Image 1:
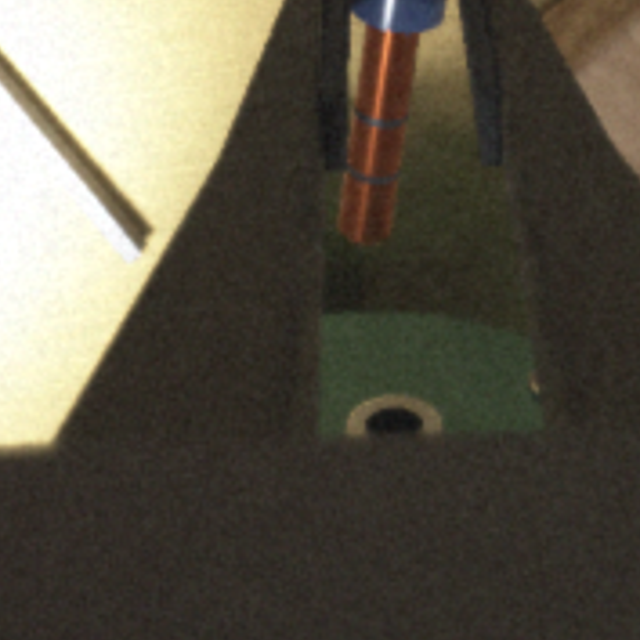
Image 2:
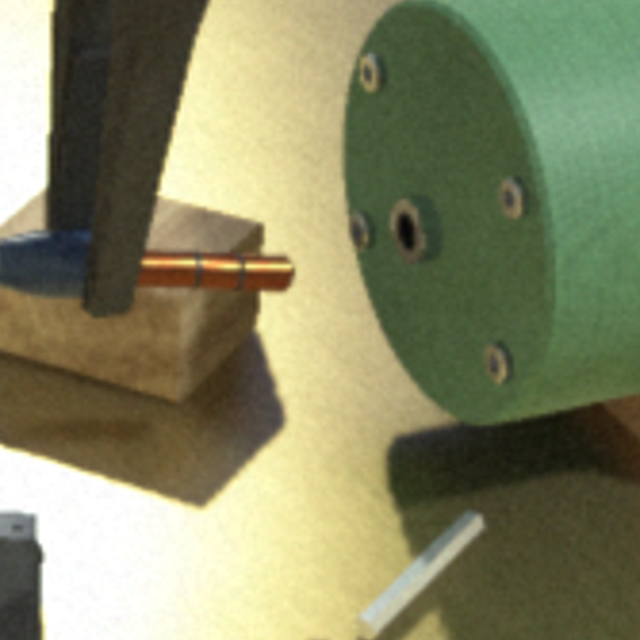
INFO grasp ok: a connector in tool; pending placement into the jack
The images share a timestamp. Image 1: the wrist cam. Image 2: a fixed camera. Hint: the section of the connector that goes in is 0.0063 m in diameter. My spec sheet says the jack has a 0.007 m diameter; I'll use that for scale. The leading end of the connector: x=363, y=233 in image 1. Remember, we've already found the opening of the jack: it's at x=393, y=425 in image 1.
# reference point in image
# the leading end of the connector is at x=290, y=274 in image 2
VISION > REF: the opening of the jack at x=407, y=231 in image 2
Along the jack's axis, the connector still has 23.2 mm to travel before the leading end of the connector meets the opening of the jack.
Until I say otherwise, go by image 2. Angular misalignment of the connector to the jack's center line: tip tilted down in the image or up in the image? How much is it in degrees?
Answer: down, 13°

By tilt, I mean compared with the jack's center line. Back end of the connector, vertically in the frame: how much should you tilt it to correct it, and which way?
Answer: 13°, down

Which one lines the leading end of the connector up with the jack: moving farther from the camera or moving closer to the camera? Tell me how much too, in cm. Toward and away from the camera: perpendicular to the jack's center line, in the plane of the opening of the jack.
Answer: 0.0 cm

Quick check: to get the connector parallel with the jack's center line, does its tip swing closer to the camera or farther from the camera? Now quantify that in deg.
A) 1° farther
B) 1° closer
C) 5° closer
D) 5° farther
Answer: D

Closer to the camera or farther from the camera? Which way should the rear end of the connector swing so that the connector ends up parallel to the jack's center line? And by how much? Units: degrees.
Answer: closer, 5°
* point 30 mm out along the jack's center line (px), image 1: x=377, y=188
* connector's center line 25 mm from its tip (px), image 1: x=390, y=47
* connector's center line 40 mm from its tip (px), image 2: x=60, y=265
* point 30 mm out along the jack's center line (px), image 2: x=248, y=262
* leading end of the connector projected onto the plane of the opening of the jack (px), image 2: x=411, y=250
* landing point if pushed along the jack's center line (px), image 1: x=375, y=412

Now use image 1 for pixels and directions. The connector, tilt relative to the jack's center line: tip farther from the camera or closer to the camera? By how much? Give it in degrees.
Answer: farther, 9°

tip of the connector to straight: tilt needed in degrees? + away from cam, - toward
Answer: -9°

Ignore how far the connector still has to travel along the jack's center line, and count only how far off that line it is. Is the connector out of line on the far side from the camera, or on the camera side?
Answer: On the far side from the camera, 3 mm.

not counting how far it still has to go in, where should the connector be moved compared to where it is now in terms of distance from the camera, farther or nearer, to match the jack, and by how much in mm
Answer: nearer, 3 mm
